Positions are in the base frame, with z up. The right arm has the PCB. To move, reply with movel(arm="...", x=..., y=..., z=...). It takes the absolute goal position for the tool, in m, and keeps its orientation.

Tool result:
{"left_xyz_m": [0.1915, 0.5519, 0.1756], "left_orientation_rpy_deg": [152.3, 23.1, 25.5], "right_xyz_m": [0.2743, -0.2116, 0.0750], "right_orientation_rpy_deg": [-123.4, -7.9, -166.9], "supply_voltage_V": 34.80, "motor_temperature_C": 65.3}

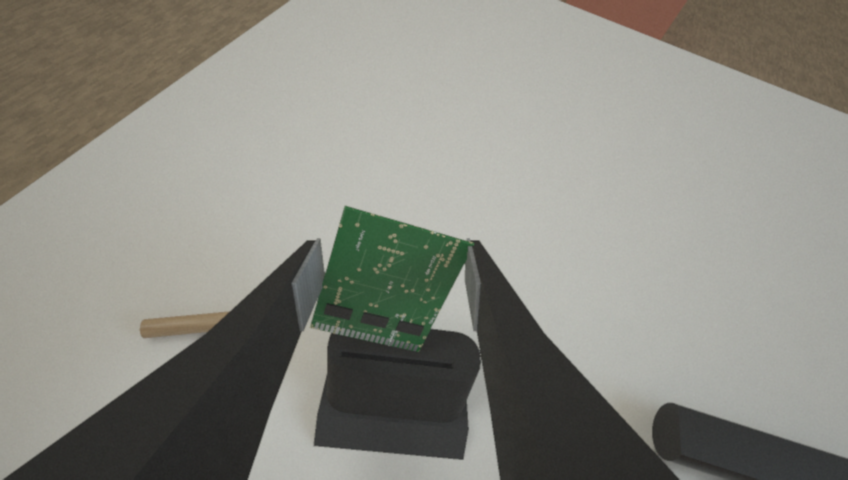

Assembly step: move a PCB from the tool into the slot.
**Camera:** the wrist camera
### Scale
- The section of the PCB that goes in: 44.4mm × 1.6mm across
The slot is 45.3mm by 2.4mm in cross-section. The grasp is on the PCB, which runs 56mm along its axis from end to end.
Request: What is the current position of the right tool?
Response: [0.2743, -0.2116, 0.0750]

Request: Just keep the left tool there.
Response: movel(arm="left", x=0.1915, y=0.5519, z=0.1756)
